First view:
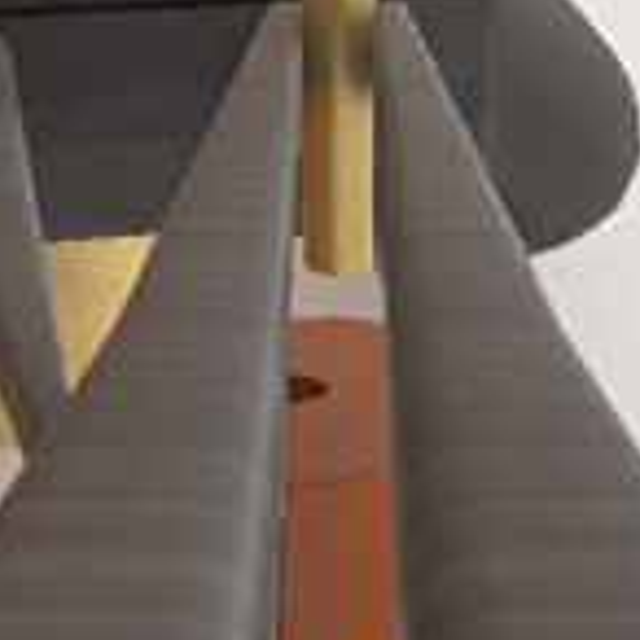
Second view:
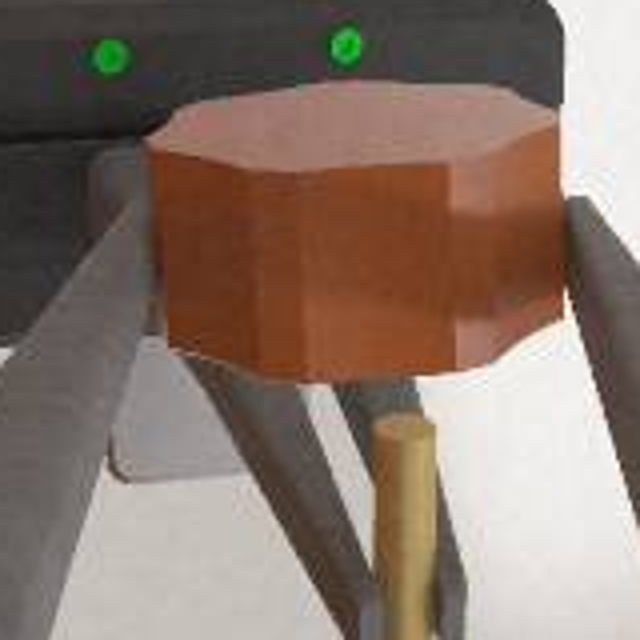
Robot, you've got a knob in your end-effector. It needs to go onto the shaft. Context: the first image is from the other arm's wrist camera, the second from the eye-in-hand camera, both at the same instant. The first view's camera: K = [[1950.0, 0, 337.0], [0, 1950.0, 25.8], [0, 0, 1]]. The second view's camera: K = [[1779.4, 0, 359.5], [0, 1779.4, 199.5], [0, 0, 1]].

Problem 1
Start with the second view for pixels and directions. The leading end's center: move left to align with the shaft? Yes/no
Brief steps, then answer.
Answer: Leading end at (361, 314), shaft at (405, 427)
Gap along the axis ≈ 10.5 mm
Pushed straight on, it lands at (361, 425)
Its miss has a component of 43.8 px left
Scale that way ≈ 11.39 px/mm
Offset = 43.8 / 11.39 = 3.8 mm
=> no

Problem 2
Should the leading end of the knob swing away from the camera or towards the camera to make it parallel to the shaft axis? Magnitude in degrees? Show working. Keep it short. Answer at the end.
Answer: If it were straight, the knob would be seen about 68° from end-on
It's seen about 71° from end-on
Its back end leans 71 - 68 = 3° away from the camera, so its leading end points towards the camera
=> 3° away

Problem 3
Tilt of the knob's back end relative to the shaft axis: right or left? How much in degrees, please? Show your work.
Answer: Leading end at (361, 314)
10 mm back along its center line: (356, 202)
If it were straight, that would be at (362, 204)
The difference has a component of 5.6 px left
At about 11.84 px/mm, that's 5.6 / 11.84 = 0.5 mm
Its back end leans asin(0.5 / 10) = 3° that way, so its leading end points right
=> 3° left
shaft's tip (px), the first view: (337, 262)
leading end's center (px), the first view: (291, 388)
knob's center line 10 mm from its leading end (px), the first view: (288, 502)
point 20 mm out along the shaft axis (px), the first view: (337, 485)
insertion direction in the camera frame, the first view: [0.00, -0.96, -0.28]
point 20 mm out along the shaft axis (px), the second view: (407, 211)
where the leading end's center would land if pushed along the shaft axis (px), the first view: (291, 267)

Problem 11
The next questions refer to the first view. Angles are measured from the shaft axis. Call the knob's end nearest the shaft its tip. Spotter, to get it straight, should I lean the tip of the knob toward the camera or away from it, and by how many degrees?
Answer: Toward the camera, 4°
